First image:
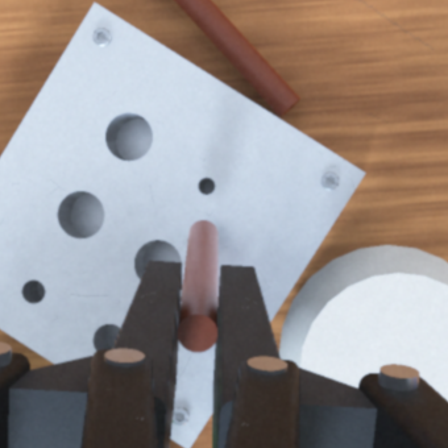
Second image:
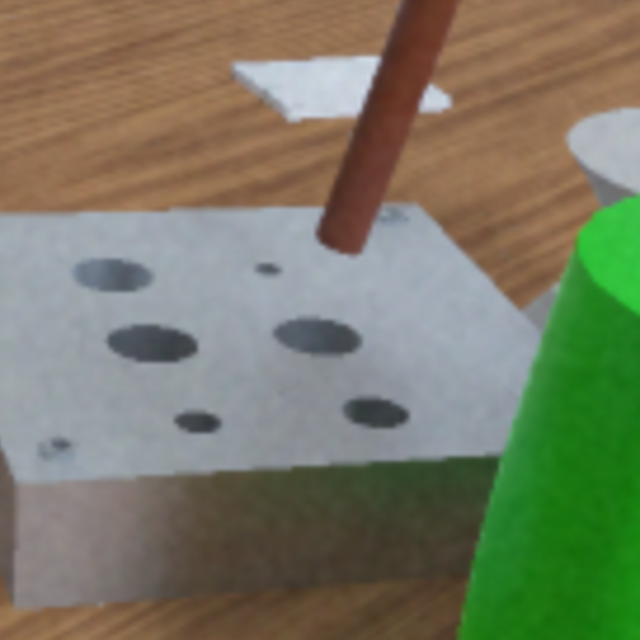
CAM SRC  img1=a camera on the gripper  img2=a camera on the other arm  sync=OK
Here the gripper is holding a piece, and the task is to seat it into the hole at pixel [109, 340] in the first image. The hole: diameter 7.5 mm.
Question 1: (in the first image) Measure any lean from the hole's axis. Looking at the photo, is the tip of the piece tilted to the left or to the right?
To the left.
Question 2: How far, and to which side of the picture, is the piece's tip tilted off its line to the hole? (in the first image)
5° to the left
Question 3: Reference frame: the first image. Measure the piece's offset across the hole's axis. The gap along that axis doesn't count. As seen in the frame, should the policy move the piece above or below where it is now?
Below
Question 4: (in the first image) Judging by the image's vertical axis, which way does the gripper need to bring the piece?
Down
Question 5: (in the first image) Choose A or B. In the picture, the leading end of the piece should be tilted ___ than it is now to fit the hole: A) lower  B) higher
A
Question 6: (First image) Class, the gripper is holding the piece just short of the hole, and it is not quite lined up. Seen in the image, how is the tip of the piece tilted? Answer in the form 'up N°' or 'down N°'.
up 13°
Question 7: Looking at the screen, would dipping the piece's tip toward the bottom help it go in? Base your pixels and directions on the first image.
Yes
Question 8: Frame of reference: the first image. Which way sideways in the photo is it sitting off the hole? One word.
right
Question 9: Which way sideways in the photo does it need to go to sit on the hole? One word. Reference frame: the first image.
left
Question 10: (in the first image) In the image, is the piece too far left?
No
